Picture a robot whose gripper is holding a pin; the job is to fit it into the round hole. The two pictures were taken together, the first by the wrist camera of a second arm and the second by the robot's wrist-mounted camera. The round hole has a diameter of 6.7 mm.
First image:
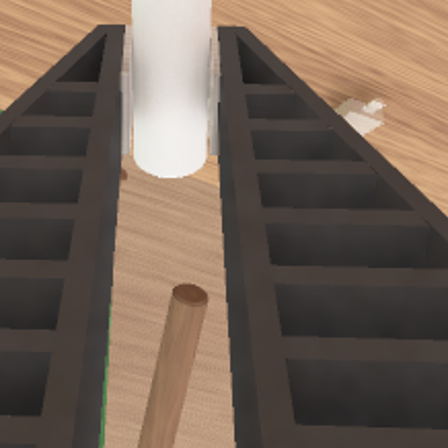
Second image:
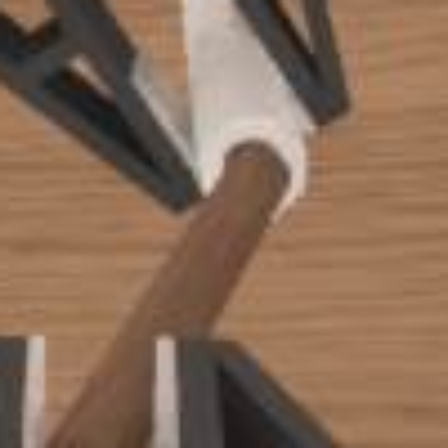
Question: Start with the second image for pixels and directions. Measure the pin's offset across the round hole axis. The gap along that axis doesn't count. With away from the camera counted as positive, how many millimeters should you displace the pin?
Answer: 9 mm
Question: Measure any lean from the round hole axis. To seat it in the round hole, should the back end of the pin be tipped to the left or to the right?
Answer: right
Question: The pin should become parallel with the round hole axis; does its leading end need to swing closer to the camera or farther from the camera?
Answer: closer
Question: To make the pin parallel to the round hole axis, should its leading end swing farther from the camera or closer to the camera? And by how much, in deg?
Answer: closer, 5°
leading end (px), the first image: (191, 292)
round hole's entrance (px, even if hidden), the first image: (169, 156)
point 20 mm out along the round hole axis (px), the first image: (169, 247)
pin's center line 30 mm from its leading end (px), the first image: (159, 428)
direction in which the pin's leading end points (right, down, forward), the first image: [0.16, -0.92, -0.35]
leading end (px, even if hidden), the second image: (259, 175)
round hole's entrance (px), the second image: (253, 171)
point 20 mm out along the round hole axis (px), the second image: (265, 242)
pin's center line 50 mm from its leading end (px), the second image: (142, 372)
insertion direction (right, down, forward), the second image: [0.03, -0.43, 0.90]
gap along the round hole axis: 23 mm
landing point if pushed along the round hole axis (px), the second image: (246, 97)
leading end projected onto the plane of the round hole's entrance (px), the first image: (193, 186)
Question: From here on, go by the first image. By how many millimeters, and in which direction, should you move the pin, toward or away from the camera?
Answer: 8 mm away from the camera
